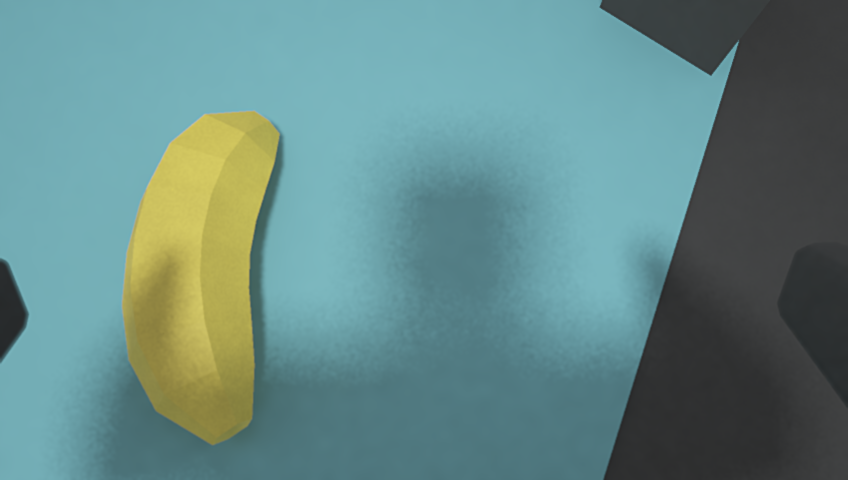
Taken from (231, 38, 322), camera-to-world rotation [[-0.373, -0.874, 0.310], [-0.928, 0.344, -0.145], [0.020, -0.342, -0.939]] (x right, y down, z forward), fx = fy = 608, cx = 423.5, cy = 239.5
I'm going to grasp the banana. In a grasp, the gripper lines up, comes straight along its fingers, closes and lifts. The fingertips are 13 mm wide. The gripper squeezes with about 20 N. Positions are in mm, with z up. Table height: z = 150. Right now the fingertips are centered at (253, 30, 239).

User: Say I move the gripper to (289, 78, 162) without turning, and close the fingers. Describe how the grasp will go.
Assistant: It's held firmly, and lifts cleanly.
